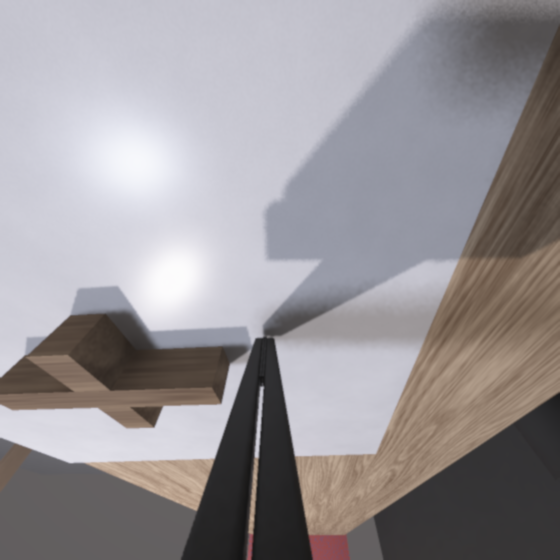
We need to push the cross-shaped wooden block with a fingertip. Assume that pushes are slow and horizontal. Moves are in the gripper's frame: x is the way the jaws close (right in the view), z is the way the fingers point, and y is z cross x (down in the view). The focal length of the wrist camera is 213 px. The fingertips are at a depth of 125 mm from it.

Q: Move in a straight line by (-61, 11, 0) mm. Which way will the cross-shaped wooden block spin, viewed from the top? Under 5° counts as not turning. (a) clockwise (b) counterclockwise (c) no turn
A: c

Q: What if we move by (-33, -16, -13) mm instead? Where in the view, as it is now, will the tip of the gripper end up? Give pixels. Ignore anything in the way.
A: (194, 344)

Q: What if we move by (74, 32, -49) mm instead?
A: (412, 467)
